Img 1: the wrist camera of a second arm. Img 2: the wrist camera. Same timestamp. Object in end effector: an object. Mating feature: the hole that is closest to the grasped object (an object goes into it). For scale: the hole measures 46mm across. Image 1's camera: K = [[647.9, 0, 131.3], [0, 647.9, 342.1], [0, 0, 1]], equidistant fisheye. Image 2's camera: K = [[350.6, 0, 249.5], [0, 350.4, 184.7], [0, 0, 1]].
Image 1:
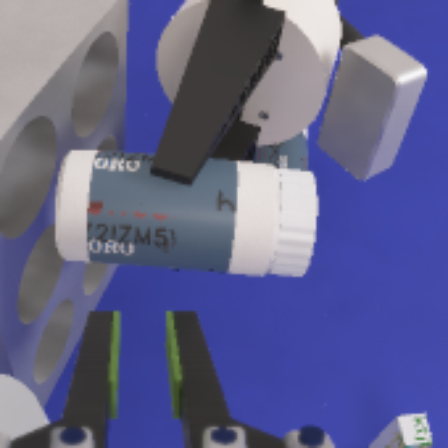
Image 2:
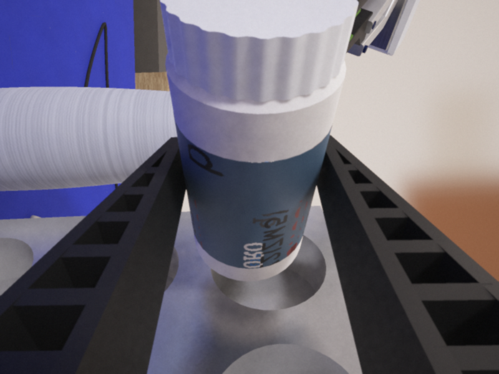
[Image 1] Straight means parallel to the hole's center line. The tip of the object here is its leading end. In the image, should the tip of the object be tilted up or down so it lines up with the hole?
up

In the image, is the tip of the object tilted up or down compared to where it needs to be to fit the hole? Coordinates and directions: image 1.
down

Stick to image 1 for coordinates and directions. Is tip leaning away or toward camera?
toward

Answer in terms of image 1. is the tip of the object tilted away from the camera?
no

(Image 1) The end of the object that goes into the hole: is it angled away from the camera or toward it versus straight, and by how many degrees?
Toward the camera, 9°

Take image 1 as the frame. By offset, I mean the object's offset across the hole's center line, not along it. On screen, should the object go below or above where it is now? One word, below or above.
above

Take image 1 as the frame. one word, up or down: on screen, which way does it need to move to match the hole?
up

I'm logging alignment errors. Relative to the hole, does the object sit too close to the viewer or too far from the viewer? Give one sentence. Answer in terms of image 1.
It sits too far from the viewer.

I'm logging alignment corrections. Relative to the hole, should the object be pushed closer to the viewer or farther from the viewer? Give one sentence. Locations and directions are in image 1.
It should be pushed closer to the viewer.

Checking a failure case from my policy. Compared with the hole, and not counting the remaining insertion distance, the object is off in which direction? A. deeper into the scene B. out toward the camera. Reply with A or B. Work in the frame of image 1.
A
